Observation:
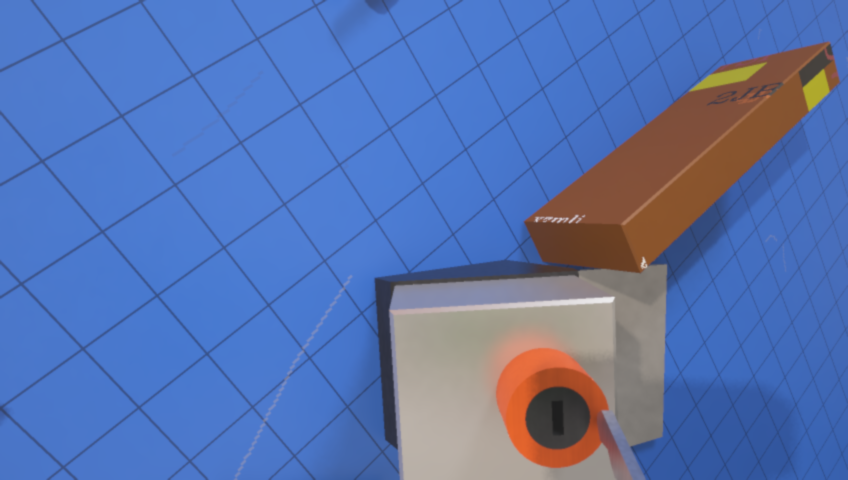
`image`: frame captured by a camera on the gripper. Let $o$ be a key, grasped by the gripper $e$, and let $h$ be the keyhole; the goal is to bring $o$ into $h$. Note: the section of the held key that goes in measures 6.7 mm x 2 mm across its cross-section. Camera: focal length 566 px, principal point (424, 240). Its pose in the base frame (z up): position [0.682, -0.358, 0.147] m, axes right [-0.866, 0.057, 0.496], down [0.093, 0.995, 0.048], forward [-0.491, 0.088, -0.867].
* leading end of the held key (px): (602, 418)
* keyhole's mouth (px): (557, 418)
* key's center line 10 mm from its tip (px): (615, 448)
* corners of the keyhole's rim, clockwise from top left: (551, 401), (562, 400), (563, 434), (552, 435)
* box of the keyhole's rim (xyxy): [551, 400, 563, 435]
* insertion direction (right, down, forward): [-0.01, -0.09, 1.00]
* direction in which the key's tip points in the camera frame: [0.07, -0.22, 0.97]
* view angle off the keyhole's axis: 26°
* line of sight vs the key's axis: 32°
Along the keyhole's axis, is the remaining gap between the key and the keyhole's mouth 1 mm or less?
yes
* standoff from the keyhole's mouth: 0.4 mm
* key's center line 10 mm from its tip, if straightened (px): (620, 440)
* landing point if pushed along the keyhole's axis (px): (601, 417)
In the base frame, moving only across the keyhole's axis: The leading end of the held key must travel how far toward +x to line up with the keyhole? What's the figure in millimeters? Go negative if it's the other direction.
7.5
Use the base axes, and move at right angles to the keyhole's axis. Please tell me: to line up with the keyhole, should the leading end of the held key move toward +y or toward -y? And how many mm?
0.4 mm -y
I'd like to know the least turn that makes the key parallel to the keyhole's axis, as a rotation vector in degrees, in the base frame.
[7, -5, -4]
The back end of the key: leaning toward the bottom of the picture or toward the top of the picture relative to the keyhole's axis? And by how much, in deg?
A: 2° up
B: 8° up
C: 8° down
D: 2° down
C
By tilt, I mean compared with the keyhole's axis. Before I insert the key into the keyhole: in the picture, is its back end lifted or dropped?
Dropped
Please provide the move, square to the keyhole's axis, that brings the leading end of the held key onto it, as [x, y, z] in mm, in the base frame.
[7.5, -0.4, -4.1]
